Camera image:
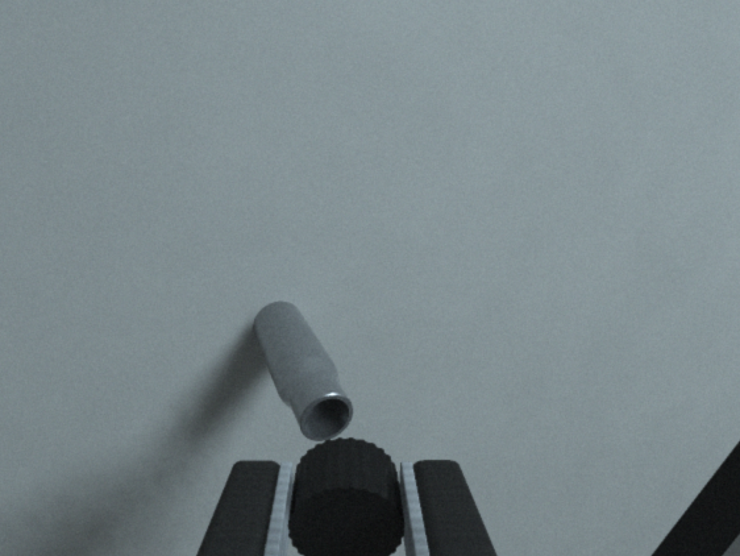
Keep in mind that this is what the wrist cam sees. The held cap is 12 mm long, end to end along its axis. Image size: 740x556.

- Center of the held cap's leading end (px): [346, 478]
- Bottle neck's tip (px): [327, 418]
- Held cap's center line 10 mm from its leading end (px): [346, 522]
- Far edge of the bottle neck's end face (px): [336, 437]
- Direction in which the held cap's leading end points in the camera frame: [0.00, -0.37, 0.93]
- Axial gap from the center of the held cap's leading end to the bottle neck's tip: 0.0181 m
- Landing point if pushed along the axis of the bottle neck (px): [318, 420]
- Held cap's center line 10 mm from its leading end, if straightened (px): [366, 519]
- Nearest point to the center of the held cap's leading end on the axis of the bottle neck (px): [357, 474]
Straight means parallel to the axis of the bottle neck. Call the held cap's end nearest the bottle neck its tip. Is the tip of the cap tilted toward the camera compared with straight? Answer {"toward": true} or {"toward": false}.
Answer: {"toward": false}
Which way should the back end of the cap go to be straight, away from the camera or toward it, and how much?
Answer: Away from the camera, 8 degrees.
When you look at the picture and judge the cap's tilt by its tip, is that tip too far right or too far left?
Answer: The tip is too far right.
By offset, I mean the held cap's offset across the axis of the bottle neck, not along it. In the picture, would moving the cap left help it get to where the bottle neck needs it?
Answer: No
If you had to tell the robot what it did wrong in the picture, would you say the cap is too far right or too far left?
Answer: I'd say it's too far left.
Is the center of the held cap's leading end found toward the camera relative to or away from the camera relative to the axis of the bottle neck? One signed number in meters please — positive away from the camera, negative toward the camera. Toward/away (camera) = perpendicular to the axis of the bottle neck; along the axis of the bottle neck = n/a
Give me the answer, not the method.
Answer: -0.0009
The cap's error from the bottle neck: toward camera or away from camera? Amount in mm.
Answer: Toward camera, 0.9 mm.
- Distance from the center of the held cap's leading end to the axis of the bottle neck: 0.0024 m
